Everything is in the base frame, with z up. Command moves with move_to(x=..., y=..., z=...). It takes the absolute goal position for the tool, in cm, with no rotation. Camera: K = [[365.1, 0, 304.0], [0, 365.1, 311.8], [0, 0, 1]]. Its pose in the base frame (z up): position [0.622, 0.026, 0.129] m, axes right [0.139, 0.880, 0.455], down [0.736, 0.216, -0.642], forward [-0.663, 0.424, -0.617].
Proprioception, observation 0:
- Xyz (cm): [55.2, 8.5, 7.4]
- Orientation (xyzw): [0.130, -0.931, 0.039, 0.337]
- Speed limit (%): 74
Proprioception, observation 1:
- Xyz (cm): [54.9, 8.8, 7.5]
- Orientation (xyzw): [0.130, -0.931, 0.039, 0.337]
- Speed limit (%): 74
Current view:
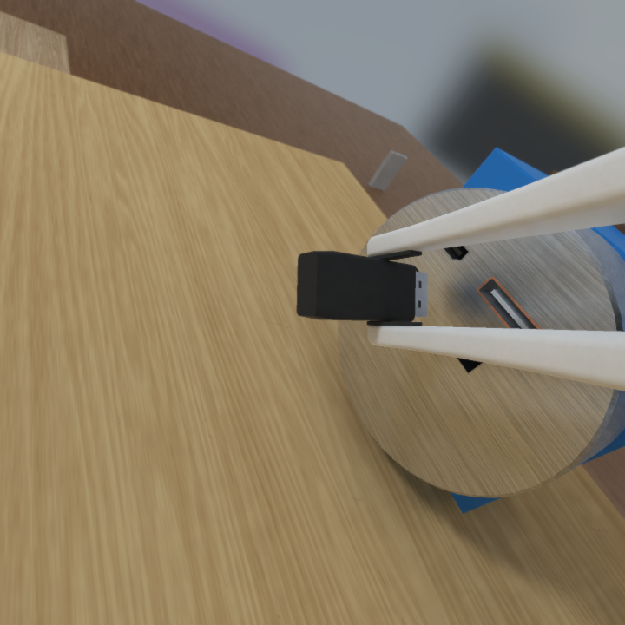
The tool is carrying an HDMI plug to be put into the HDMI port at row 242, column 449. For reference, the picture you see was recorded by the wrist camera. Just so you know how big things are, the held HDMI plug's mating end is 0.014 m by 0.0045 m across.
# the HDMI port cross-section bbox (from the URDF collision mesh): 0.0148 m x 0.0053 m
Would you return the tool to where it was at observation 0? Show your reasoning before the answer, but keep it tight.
Now at [54.9, 8.8, 7.5]
Move by [0.3, -0.3, -0.1]
x: 54.9 + 0.3 = 55.2
y: 8.8 - 0.3 = 8.5
z: 7.5 - 0.1 = 7.4
=> move_to(x=55.2, y=8.5, z=7.4)
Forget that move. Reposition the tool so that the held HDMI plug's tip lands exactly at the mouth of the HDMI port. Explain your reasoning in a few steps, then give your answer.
Now at [54.9, 8.8, 7.5]
Move by [-1.3, 0.6, 1.4]
x: 54.9 - 1.3 = 53.6
y: 8.8 + 0.6 = 9.4
z: 7.5 + 1.4 = 8.9
=> move_to(x=53.6, y=9.4, z=8.9)
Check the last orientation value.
[0.130, -0.931, 0.039, 0.337]
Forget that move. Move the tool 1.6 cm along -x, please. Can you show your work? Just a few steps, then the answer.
Now at [54.9, 8.8, 7.5]
Move by [-1.6, 0.0, 0.0]
x: 54.9 - 1.6 = 53.3
y: 8.8 + 0.0 = 8.8
z: 7.5 + 0.0 = 7.5
=> move_to(x=53.3, y=8.8, z=7.5)
